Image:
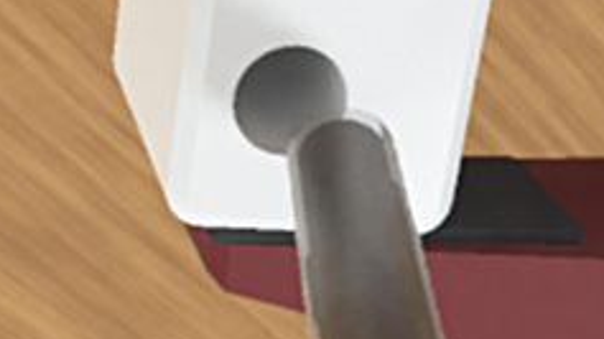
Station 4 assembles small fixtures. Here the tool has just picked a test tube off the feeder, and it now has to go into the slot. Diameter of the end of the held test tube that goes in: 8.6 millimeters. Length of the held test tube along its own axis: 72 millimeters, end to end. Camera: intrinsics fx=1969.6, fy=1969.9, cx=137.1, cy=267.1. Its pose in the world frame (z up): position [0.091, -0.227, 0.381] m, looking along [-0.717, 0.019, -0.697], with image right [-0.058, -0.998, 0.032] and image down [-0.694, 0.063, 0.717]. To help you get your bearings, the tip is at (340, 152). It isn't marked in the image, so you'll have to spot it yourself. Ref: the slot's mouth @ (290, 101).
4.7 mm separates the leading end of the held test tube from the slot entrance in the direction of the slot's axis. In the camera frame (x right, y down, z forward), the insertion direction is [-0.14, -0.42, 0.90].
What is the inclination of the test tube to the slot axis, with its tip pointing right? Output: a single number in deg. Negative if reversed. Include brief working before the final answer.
Tip at (340, 152)
20 mm back along its center line: (364, 279)
If it were straight, that would be at (409, 260)
The difference has a component of 42.9 px left
At about 14.28 px/mm, that's 42.9 / 14.28 = 3.0 mm
Its rear end leans asin(3.0 / 20) = 9° that way, so its tip points right
Answer: 9

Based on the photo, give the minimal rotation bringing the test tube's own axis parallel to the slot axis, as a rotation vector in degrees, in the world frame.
[9, 3, -3]

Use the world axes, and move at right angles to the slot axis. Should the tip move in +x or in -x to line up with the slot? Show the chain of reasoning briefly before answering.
Move right ≈ -3.1 mm, along [-0.11, -0.99, -0.10]
Move down in the image ≈ -2.7 mm, along [-0.93, 0.07, 0.35]
x: -3.1 × -0.11 + -2.7 × -0.93 = 2.9 mm
Answer: +x

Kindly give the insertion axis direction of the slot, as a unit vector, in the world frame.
[-0.34, 0.13, -0.93]

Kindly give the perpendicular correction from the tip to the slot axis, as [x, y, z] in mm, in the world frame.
[2.8, 2.9, -0.6]

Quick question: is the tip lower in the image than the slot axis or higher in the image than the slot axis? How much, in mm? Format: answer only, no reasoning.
Lower, 2.7 mm

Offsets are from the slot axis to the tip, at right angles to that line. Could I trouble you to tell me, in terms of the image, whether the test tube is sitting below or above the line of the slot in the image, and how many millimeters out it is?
Below, 2.7 mm

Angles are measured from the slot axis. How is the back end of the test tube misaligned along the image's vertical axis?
Tilted down

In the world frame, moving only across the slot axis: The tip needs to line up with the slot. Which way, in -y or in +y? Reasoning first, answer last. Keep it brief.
Move right ≈ -3.1 mm, along [-0.11, -0.99, -0.10]
Move down in the image ≈ -2.7 mm, along [-0.93, 0.07, 0.35]
y: -3.1 × -0.99 + -2.7 × 0.07 = 2.9 mm
Answer: +y
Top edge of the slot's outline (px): (292, 45)
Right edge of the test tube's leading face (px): (390, 153)
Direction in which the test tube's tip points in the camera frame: [0.01, -0.49, 0.87]
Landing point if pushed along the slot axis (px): (327, 131)
